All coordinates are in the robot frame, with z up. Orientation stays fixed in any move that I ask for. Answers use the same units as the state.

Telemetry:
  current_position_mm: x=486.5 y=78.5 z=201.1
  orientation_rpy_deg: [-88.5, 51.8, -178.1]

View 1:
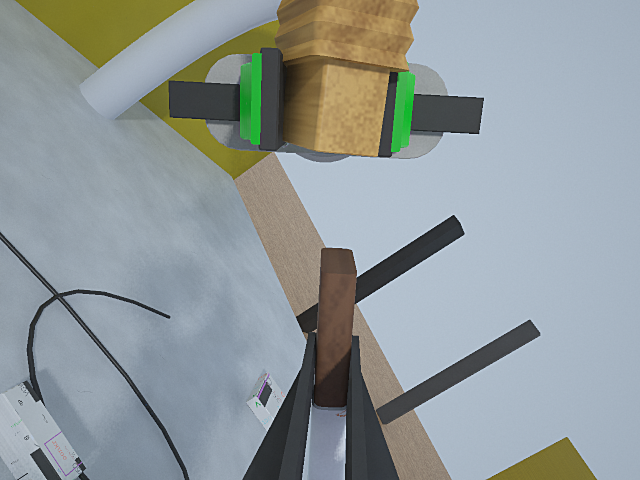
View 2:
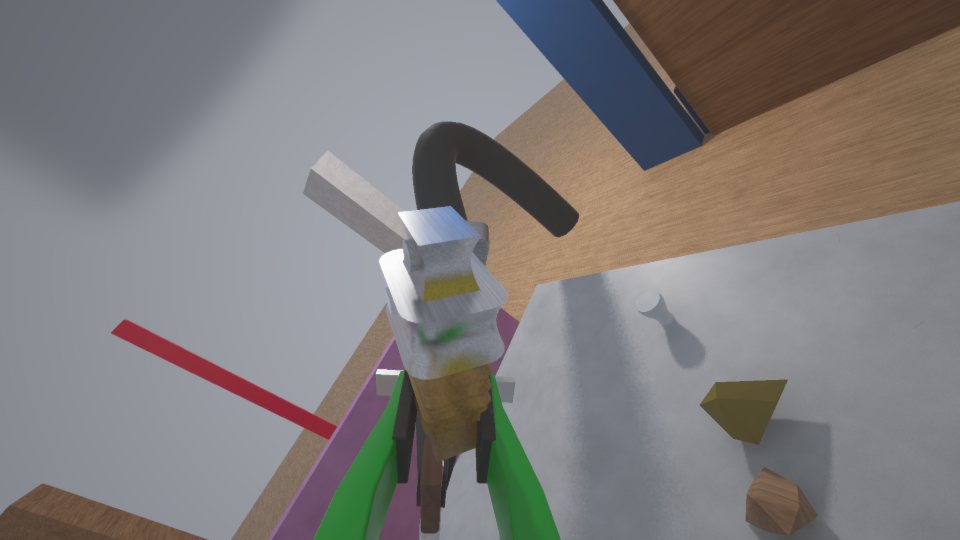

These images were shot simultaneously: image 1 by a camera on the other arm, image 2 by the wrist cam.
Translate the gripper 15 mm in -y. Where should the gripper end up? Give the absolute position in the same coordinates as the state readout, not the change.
x=486.5 y=63.5 z=201.1
